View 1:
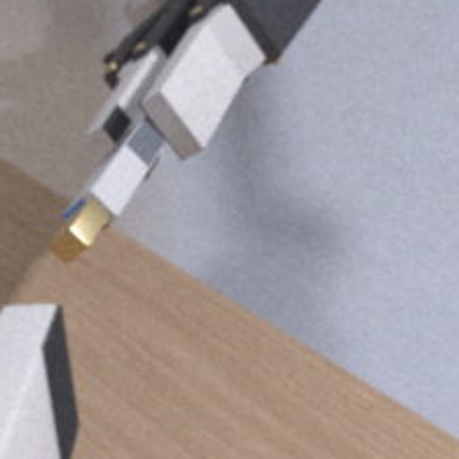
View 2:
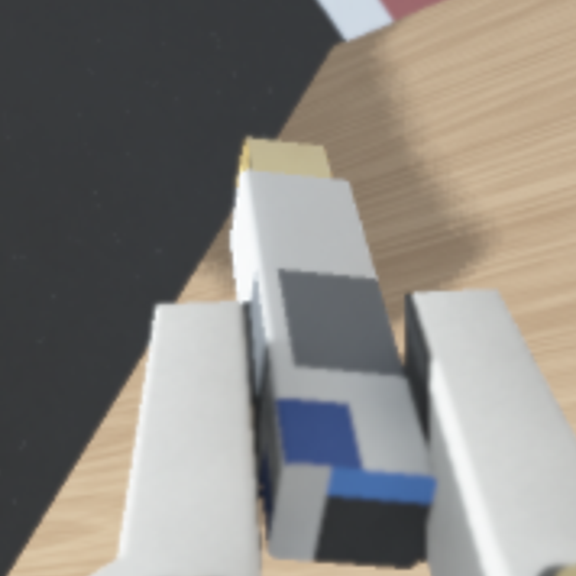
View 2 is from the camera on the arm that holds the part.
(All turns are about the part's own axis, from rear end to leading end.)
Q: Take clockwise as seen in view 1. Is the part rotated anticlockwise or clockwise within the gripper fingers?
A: anticlockwise

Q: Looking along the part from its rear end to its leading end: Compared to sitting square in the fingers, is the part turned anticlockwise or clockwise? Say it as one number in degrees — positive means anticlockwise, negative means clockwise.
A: -10

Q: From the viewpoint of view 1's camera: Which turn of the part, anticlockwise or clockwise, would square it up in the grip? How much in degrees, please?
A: clockwise, 10°
